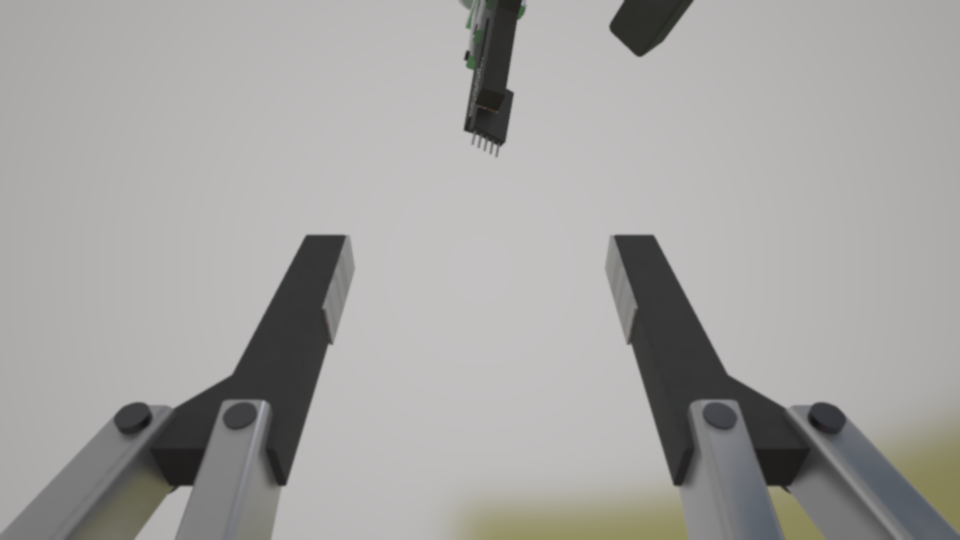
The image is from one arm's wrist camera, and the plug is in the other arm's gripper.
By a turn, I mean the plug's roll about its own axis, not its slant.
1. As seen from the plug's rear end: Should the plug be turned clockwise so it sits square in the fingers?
yes
